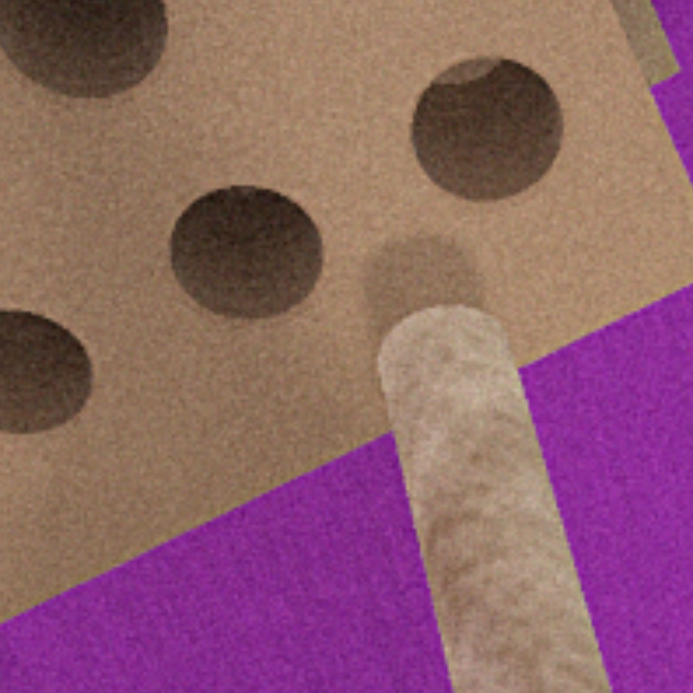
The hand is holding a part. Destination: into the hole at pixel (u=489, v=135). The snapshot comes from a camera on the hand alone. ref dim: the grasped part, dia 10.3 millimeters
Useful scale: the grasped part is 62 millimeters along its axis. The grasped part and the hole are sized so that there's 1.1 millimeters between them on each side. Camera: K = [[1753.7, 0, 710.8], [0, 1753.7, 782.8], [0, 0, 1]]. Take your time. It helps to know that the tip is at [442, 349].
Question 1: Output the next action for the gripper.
Tilt the part's back end 8° towards the camera, pivoting on its tip. Shift the part 8.5 mm right and 6.3 mm towards the camera. Then slide it straight in.
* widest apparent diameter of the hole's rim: 153 px
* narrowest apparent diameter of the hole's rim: 143 px
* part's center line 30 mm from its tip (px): [519, 644]
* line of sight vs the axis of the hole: 29°
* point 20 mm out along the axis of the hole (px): [533, 267]
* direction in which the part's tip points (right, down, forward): [-0.26, -0.81, 0.52]
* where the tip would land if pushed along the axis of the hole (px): [411, 229]
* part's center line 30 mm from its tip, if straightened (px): [509, 604]
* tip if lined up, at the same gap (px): [528, 250]
